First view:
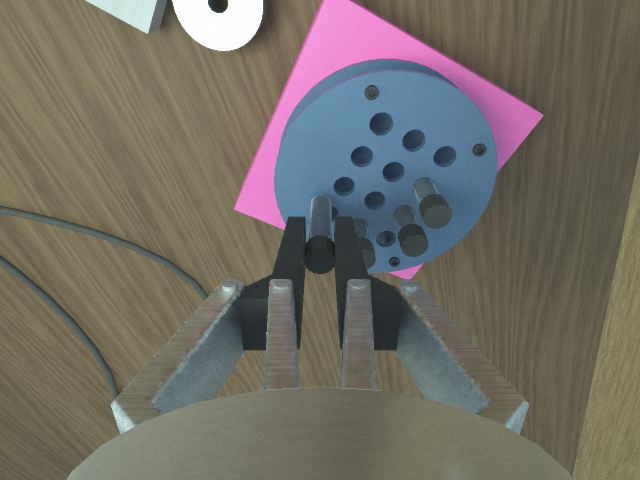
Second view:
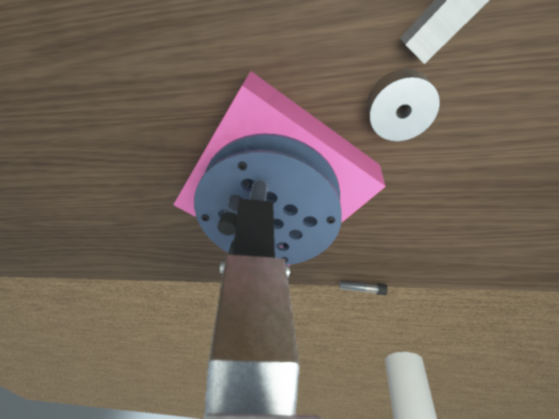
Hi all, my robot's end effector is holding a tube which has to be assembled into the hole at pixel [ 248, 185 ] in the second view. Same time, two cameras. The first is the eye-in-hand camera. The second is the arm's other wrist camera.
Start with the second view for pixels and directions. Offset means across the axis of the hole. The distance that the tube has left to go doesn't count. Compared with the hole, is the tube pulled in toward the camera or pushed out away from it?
Pulled in
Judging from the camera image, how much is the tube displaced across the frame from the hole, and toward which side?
8 mm toward the right
